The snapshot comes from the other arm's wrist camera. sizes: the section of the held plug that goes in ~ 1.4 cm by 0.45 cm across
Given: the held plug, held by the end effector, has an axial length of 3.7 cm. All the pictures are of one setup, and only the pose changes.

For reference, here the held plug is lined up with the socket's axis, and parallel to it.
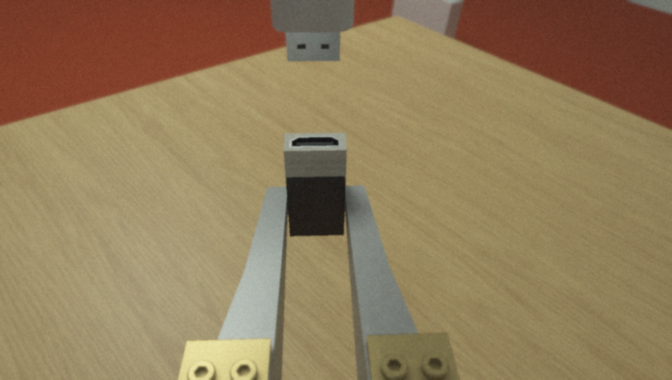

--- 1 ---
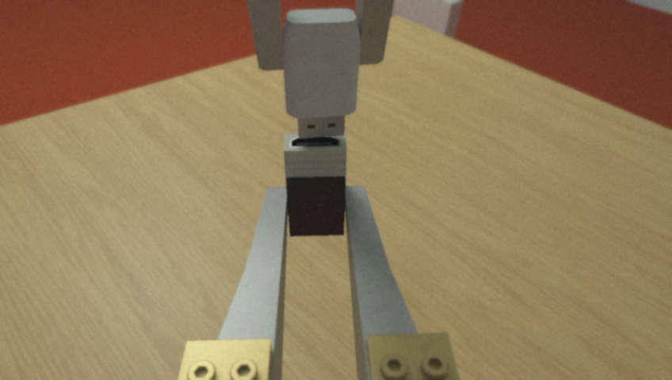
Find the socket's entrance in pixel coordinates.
[315, 141]
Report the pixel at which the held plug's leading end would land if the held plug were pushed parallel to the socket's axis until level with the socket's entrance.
[320, 138]
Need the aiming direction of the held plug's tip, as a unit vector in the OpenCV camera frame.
[-0.03, 0.74, 0.68]

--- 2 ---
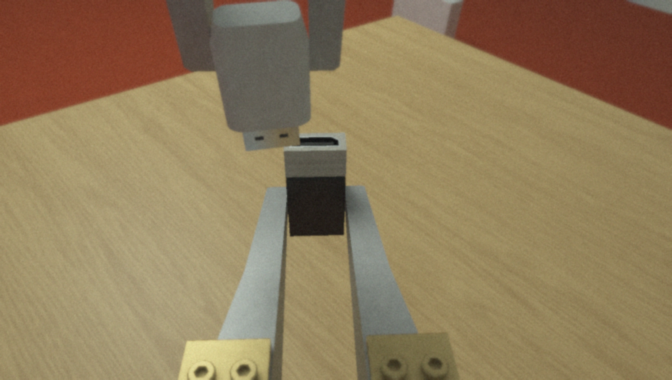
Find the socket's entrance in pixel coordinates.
[315, 141]
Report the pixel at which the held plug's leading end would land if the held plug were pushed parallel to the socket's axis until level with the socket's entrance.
[275, 178]
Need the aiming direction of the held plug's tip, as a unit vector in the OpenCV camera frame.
[-0.02, 0.64, 0.77]

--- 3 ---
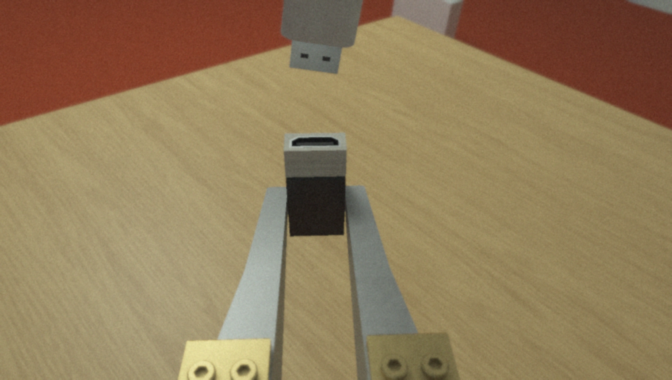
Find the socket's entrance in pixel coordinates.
[315, 141]
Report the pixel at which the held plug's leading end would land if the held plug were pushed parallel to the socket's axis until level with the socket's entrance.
[314, 128]
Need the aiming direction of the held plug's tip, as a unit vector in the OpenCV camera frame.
[-0.16, 0.78, 0.60]

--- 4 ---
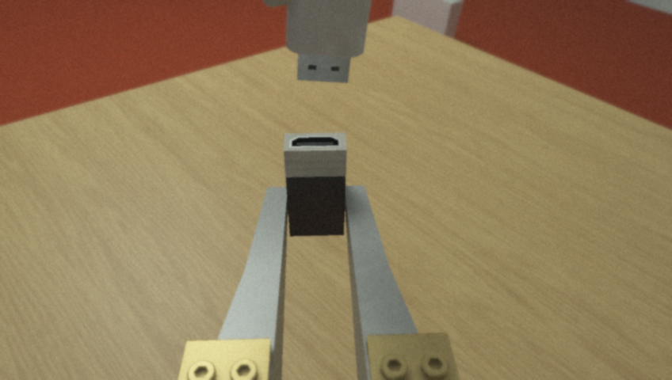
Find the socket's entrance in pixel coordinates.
[315, 141]
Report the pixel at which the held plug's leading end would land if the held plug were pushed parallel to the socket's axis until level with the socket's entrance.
[322, 141]
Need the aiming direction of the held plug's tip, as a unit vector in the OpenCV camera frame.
[-0.10, 0.74, 0.66]

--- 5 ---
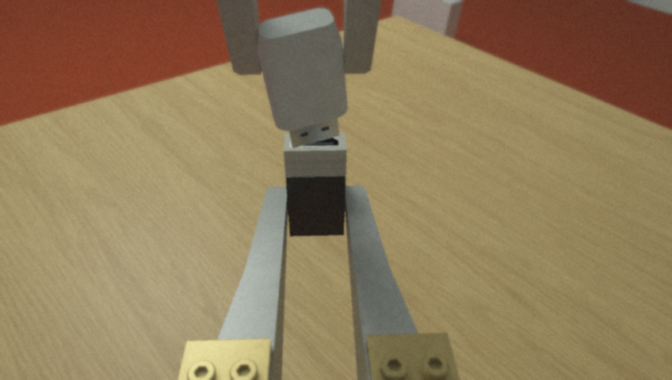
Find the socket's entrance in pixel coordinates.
[315, 141]
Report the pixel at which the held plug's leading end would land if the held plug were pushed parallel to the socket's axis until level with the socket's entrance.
[314, 151]
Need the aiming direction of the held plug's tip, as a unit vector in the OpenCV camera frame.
[0.08, 0.65, 0.76]

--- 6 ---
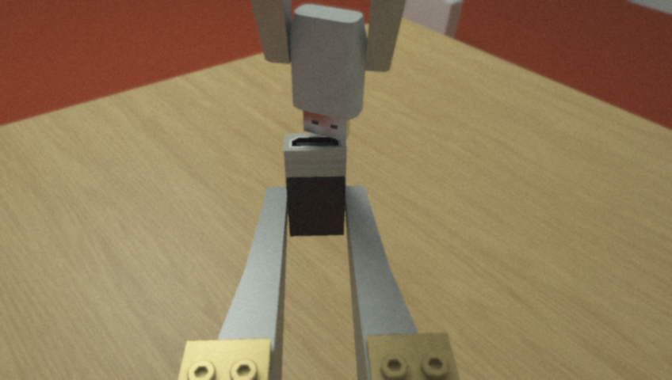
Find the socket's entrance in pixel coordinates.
[315, 141]
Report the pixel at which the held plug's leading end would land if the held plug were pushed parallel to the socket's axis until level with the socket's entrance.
[327, 137]
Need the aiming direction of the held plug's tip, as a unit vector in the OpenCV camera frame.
[-0.02, 0.76, 0.65]

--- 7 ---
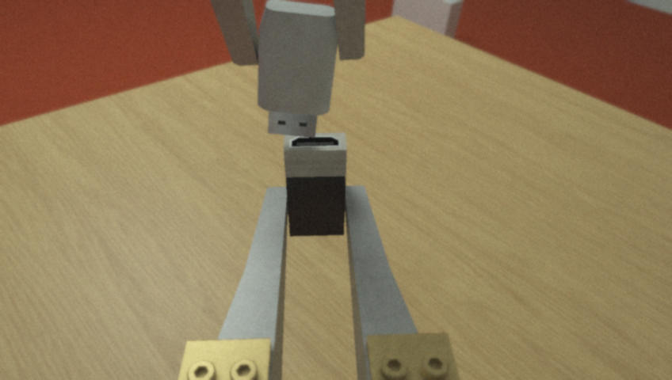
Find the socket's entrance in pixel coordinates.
[315, 141]
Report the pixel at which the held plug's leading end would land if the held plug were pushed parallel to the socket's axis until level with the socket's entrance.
[292, 142]
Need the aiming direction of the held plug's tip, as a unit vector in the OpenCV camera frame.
[-0.12, 0.78, 0.61]
